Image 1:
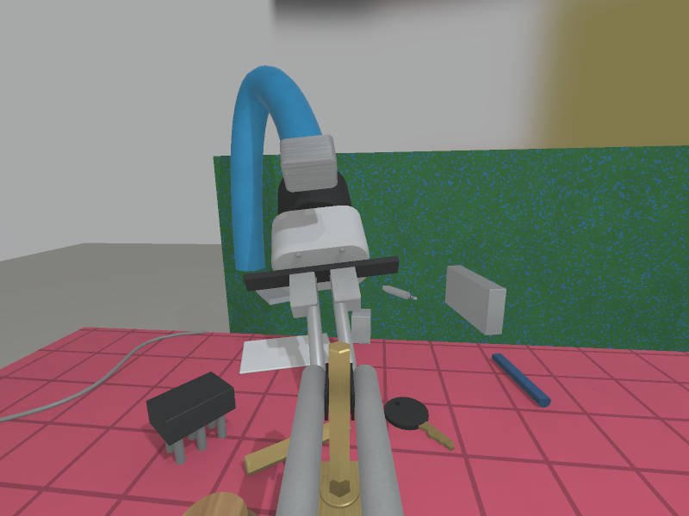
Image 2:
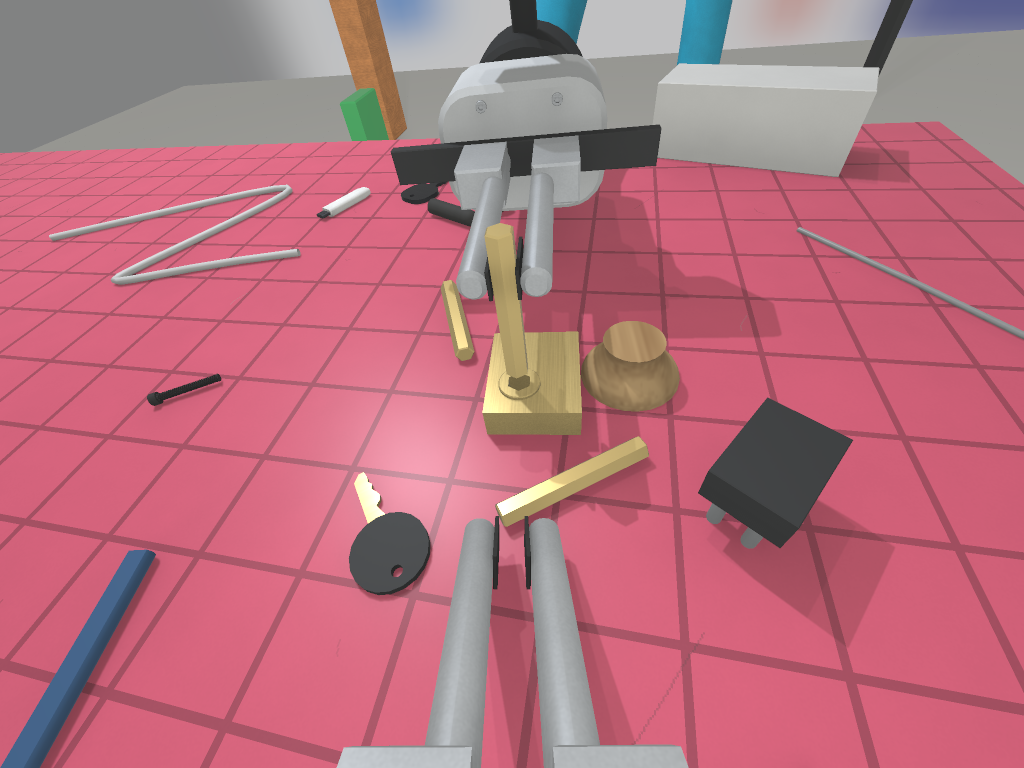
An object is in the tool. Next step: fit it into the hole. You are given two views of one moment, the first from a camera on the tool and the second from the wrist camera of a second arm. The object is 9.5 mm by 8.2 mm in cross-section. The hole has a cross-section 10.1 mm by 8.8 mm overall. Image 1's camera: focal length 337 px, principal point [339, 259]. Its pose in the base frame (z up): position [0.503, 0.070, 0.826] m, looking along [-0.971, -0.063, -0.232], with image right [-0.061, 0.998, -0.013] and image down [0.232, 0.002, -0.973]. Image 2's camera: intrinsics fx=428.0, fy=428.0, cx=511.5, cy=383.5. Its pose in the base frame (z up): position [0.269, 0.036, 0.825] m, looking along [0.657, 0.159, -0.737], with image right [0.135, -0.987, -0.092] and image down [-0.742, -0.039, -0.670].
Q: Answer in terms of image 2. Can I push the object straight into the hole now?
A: Yes. It's lined up and straight, so push it straight in.
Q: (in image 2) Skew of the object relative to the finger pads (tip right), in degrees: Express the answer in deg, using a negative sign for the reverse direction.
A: 0
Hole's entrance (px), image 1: [339, 486]
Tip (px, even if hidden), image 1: [339, 474]
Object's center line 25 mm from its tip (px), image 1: [339, 423]
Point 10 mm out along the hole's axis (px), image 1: [339, 467]
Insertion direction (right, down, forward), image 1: [0.01, 0.97, 0.23]
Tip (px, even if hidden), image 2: [517, 370]
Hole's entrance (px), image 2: [519, 381]
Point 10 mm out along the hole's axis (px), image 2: [517, 364]
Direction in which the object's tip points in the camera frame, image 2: [0.10, 0.67, 0.73]
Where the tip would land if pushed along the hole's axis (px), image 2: [518, 381]
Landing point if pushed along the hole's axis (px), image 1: [339, 486]
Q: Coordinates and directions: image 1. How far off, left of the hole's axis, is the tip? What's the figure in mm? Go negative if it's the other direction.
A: -0.1
